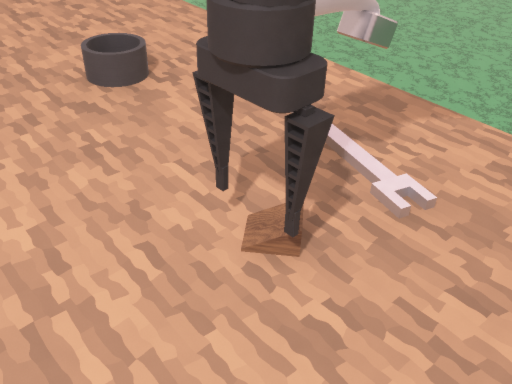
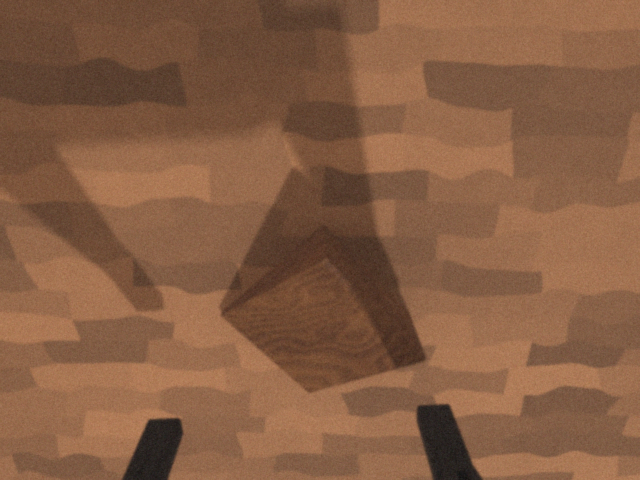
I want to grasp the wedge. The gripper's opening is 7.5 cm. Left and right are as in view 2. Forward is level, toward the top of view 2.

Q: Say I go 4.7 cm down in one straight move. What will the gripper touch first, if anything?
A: The table
